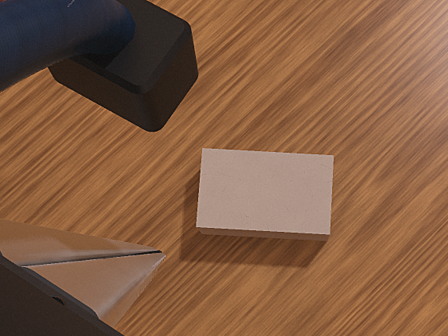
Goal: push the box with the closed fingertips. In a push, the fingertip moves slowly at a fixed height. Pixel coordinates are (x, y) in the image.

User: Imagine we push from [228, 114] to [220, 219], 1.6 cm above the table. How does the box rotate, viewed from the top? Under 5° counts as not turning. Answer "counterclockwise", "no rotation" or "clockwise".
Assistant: counterclockwise

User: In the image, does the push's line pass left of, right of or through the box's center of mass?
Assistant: Left of it

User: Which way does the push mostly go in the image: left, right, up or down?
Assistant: down
